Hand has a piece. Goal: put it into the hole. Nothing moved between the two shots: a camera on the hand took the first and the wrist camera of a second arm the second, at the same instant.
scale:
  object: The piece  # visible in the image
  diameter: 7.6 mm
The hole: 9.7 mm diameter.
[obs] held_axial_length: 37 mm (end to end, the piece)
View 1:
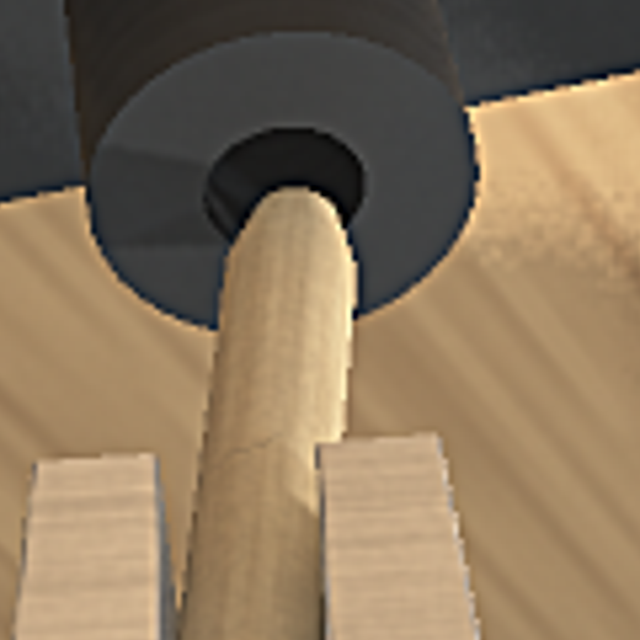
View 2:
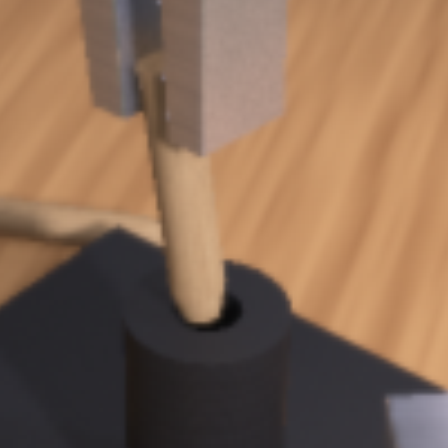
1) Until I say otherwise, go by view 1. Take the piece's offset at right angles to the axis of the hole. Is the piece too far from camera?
Yes
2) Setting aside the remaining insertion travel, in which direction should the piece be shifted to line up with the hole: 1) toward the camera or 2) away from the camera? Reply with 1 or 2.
1
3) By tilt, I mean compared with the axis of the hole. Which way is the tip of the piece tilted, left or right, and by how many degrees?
Right, 11 degrees
